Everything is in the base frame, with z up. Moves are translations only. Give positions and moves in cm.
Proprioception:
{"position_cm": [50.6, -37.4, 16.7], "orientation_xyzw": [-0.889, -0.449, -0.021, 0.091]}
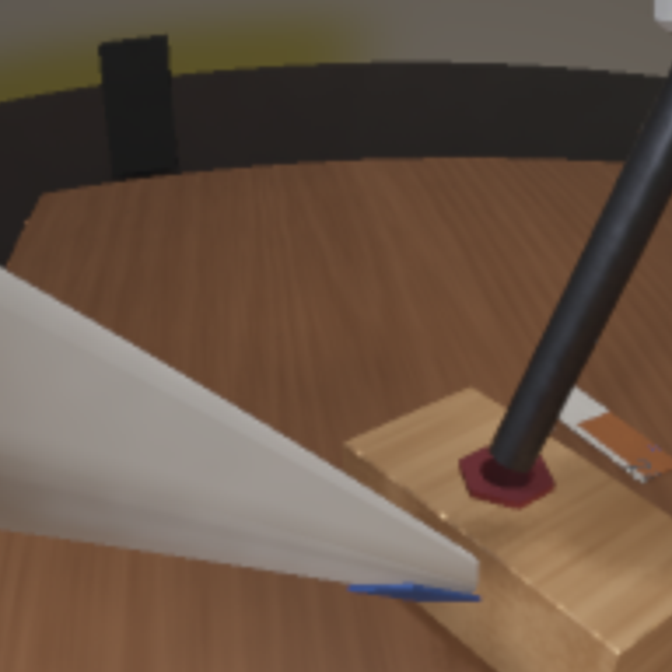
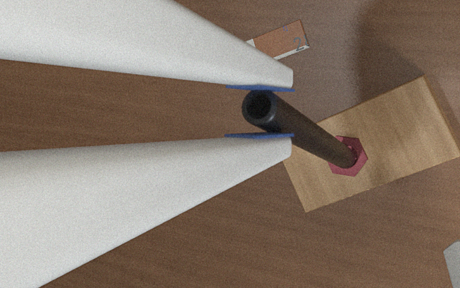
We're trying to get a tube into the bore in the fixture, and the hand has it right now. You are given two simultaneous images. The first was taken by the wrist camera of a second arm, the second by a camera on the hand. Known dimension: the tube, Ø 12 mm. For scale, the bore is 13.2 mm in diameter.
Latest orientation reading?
[-0.889, -0.449, -0.021, 0.091]

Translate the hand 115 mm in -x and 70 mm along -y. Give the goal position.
[39.1, -44.4, 16.7]
